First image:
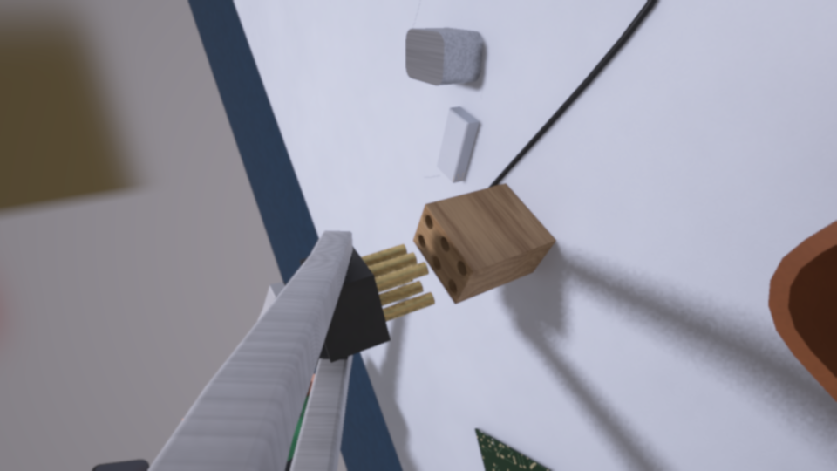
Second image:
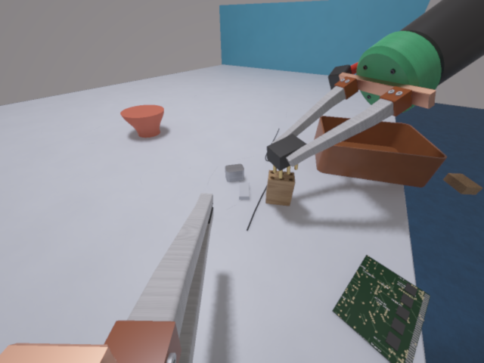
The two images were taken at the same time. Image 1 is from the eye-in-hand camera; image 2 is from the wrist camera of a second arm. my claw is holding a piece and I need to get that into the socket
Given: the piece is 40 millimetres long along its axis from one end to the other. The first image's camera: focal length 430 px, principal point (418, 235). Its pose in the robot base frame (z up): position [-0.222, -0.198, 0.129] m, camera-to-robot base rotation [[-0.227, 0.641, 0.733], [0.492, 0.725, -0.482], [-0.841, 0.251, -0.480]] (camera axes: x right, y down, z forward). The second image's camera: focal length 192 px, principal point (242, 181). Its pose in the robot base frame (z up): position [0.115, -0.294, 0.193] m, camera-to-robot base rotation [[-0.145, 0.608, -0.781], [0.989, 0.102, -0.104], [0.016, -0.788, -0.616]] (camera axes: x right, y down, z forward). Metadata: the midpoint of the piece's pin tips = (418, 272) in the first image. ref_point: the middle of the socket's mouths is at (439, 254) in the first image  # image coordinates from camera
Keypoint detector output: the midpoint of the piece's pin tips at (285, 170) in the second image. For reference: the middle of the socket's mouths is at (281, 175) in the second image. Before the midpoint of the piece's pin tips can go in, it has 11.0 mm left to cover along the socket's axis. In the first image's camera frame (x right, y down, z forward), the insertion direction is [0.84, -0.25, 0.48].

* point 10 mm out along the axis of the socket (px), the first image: (418, 261)
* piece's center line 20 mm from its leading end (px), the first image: (368, 289)
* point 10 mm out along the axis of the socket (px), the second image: (282, 169)
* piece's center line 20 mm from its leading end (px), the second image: (285, 158)
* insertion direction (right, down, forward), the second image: [-0.02, 0.79, 0.62]
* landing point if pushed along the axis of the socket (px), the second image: (284, 177)
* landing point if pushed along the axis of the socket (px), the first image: (441, 264)

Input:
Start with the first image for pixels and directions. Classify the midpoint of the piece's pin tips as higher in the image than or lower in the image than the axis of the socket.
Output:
lower

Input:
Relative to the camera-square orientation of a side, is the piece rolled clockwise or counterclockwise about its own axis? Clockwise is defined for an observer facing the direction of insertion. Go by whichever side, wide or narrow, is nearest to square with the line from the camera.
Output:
clockwise

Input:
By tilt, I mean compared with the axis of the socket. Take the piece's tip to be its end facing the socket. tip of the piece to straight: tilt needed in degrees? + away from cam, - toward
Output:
+13.6°

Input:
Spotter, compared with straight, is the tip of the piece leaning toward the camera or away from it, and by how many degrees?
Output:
Toward the camera, 13.6°

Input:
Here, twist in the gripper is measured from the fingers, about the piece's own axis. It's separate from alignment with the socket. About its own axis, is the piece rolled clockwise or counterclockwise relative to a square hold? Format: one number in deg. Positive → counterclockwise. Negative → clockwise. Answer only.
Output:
12.2

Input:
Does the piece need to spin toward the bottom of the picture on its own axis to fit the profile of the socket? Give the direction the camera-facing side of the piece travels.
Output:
yes

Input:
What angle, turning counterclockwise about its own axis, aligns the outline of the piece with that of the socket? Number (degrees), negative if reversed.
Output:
-37.2
